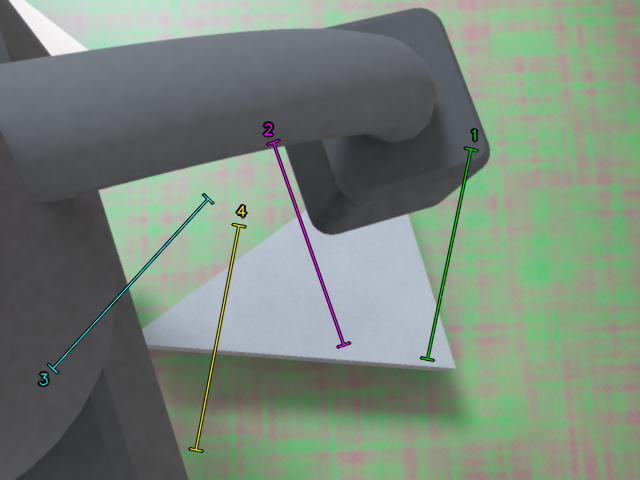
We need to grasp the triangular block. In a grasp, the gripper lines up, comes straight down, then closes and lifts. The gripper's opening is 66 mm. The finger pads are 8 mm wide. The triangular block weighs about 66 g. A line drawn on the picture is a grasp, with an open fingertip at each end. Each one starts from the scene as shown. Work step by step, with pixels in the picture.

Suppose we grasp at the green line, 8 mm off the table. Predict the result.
Open fingertips: (427, 359) and (471, 149)
Way in: a finger hits the triangular block at (417, 355).
Answer: A finger hits the triangular block on the way in.

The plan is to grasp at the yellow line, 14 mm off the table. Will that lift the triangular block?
Open fingertips: (196, 449) and (238, 225)
Way in: clear.
The fingers overlap it by 12 mm from their tips.
Width at the pads: 27 mm
Once gripped, the pads press on it about 20° from head-on.
Weight: about 66 g
Center of mass: (322, 291), 29 mm horizontally from the middle of where it's gripped
The pads can hold that.
Answer: Yes.
